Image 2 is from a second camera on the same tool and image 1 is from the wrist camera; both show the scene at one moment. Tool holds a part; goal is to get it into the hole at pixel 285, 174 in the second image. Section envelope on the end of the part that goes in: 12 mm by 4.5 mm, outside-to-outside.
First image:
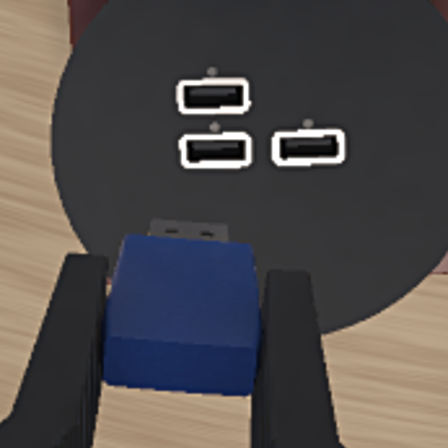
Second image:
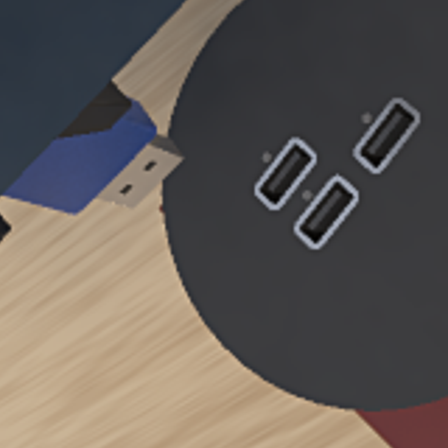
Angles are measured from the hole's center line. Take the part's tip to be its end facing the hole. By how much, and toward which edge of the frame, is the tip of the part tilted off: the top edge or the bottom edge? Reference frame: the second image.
6° toward the bottom edge
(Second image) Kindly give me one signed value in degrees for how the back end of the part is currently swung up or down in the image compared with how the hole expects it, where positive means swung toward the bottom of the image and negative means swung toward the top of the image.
-6°
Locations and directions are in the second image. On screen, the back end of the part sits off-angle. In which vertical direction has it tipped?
Up
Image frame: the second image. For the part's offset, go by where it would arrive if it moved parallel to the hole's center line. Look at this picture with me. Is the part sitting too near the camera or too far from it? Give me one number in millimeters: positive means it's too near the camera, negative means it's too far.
+4.7 mm
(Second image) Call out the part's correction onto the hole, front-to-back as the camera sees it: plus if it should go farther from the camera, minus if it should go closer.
+4.7 mm
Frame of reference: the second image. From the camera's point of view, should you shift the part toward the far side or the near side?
The far side
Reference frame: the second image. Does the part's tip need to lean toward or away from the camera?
It needs to lean away from the camera.
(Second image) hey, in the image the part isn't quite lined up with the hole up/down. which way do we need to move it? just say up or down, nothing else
up
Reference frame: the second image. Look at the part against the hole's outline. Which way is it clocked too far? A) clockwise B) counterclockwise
A
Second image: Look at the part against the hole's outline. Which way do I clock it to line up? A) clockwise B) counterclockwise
B
